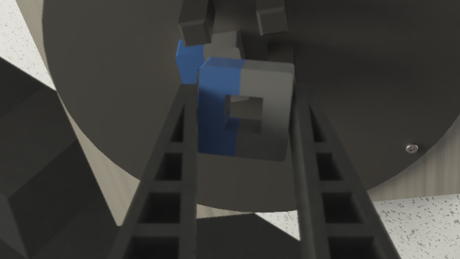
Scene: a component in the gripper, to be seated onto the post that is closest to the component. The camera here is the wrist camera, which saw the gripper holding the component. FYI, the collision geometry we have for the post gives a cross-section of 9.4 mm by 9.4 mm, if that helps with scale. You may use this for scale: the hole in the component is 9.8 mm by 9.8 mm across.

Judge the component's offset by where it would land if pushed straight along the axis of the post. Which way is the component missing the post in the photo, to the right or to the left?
It's missing it to the left.
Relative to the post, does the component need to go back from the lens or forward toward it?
Forward toward the lens, 3.7 mm.
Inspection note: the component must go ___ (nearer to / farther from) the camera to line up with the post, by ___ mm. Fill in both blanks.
Nearer to, 3.7 mm
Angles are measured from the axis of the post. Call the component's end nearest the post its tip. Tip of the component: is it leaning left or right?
Right.
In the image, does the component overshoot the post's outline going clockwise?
Yes.
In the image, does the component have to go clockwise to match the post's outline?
No.
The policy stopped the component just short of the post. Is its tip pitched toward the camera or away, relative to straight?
Its tip is pitched away from the camera.
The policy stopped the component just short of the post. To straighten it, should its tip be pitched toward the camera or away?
Its tip should be pitched toward the camera.
